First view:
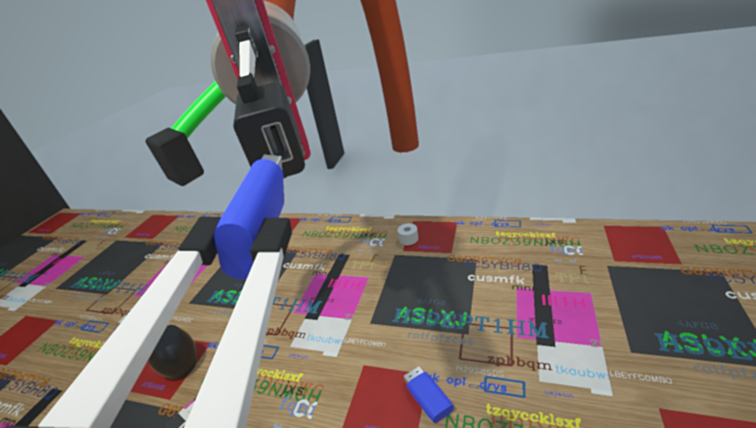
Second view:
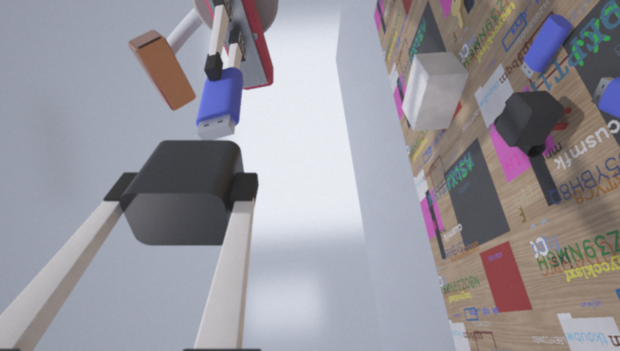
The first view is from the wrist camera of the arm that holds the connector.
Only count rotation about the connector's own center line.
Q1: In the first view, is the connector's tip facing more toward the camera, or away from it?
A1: Away

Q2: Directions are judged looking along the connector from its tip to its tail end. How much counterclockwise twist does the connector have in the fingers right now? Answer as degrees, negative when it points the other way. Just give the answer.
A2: 5
